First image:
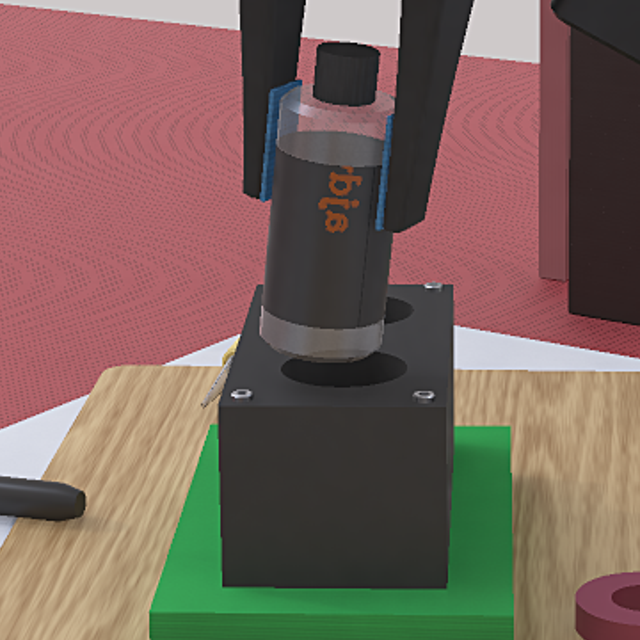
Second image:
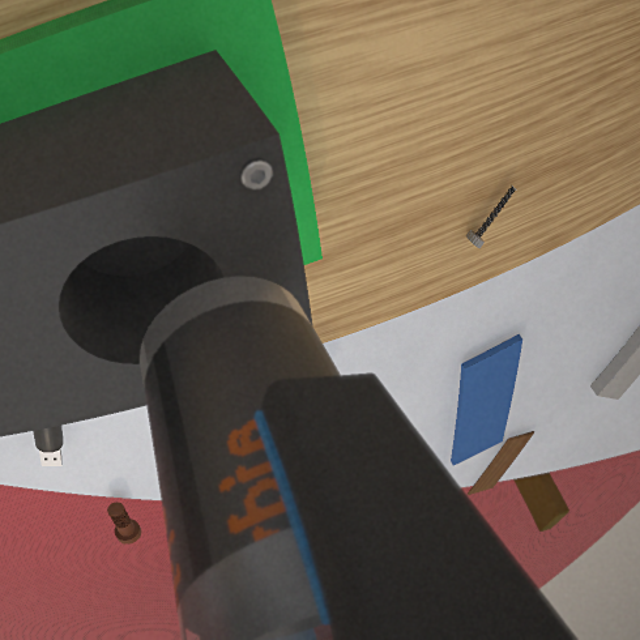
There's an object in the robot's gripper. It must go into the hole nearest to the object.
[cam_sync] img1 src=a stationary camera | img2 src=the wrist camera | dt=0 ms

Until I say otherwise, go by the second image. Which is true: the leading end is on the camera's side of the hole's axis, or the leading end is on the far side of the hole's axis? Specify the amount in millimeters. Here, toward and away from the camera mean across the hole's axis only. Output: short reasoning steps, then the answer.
The second image: leading end at (222, 342), hole at (143, 306)
The first image: leading end at (319, 343), hole at (344, 367)
Let g be the gap along the axis, d the offset away from the second image's camera, and s the offset to the right in the second image
s ≈ 12.8 mm
In the second image it looks 9.1 mm out along the axis: 0.66 g + 0.75 d - 0.06 s = 9.1
In the first image it looks 6.1 mm out along the axis: 0.95 g + 0.04 d - 0.29 s = 6.1
Solving: g = 10.2 mm, d = 4.2 mm
=> Far side, 4.2 mm
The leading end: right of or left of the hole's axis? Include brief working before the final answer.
Leading end at (222, 342), hole at (143, 306)
Gap along the axis ≈ 10.1 mm
Pushed straight in, it lands at (212, 306)
Its miss has a component of 67.1 px right
Scale that way ≈ 5.25 px/mm
Offset = 67.1 / 5.25 = 12.8 mm
=> Right
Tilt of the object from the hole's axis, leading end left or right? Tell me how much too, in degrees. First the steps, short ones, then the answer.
Leading end at (222, 342)
50 mm back along its center line: (303, 581)
If it were straight, that would be at (284, 603)
The difference has a component of 17.9 px right
At about 8.17 px/mm, that's 17.9 / 8.17 = 2.2 mm
Its rear end leans asin(2.2 / 50) = 3° that way, so its leading end points left
=> Left, 3°
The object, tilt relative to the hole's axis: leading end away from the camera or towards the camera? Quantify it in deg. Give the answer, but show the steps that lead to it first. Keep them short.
If it were straight, the object would be seen about 47° from end-on
It's seen about 40° from end-on
Its rear end leans 47 - 40 = 7° towards the camera, so its leading end points away from the camera
=> Away, 7°
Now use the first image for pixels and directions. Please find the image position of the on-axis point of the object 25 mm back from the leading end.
(329, 248)
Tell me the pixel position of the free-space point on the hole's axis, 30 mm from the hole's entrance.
(342, 253)
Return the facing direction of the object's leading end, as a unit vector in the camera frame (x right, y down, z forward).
[-0.09, 0.95, 0.30]
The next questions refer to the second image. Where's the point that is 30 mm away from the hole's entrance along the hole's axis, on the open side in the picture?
(161, 432)
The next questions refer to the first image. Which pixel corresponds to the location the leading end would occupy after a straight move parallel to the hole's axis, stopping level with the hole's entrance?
(320, 382)
